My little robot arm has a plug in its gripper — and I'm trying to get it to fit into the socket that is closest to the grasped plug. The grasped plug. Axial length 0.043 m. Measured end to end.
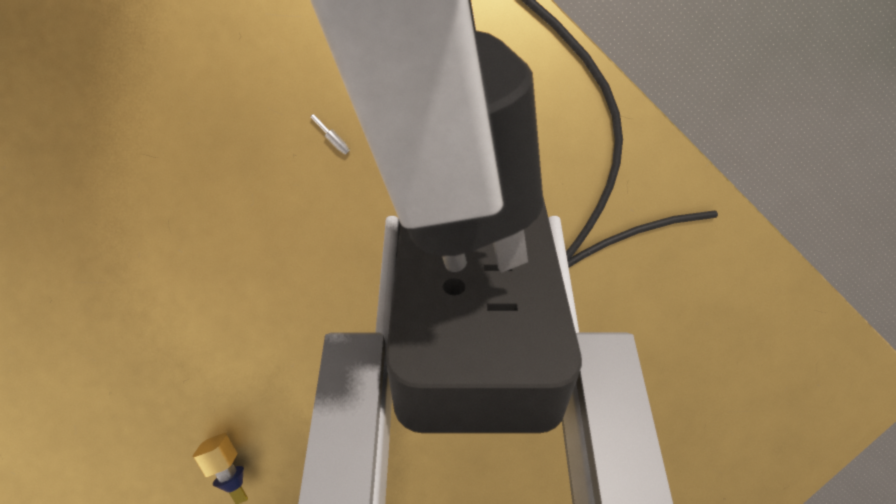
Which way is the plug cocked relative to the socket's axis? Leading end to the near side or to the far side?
far side
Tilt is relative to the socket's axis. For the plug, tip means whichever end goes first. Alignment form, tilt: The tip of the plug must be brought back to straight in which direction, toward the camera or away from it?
The tip must be brought back 5° toward the camera.
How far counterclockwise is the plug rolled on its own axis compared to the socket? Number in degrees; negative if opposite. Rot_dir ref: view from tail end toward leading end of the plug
+18
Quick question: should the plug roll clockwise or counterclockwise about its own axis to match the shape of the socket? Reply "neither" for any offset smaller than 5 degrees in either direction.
clockwise
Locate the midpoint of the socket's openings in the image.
(478, 286)
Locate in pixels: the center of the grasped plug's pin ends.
(480, 255)
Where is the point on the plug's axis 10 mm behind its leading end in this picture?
(473, 224)
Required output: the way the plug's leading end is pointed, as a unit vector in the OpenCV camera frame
[0.21, 0.65, 0.73]
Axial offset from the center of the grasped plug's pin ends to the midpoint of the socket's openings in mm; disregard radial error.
10.5 mm
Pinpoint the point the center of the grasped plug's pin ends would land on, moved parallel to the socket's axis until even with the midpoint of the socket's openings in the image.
(478, 286)
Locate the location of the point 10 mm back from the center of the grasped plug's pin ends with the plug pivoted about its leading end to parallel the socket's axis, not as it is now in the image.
(483, 220)
